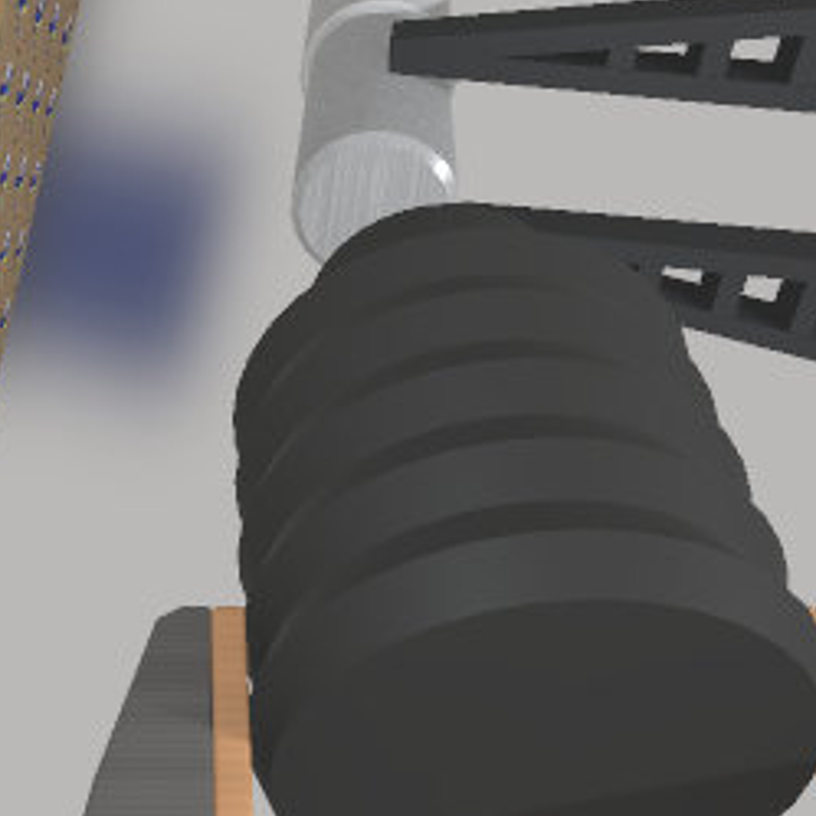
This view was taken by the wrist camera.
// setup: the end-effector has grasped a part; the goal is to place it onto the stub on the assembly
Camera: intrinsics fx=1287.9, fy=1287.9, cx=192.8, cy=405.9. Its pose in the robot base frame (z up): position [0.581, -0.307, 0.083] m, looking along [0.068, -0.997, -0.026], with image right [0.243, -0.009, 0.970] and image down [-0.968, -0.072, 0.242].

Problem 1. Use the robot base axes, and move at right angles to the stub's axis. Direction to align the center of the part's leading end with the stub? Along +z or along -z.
-z
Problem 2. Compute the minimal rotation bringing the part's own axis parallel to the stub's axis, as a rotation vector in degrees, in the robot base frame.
[-6, -5, -4]
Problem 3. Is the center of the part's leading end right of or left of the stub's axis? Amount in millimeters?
Right, 6.1 mm
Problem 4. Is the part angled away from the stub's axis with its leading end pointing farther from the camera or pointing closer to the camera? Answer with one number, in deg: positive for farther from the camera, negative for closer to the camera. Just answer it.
-6
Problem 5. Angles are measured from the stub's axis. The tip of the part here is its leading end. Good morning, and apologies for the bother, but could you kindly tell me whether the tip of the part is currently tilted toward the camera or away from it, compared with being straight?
Toward
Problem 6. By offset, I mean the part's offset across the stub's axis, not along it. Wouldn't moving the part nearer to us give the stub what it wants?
No
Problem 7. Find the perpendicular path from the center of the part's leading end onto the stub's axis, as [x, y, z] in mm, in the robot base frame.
[-4.9, -3.9, -4.5]
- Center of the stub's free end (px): (374, 214)
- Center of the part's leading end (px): (433, 311)
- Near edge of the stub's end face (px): (372, 145)
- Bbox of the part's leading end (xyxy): [305, 202, 564, 407]
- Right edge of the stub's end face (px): (449, 211)
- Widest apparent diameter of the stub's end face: 149 px
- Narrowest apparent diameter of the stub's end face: 132 px
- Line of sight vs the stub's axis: 27°
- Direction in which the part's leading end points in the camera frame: [0.00, -0.66, 0.75]
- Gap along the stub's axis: 29.7 mm
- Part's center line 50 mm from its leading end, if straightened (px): (452, 717)
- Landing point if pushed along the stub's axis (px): (427, 175)
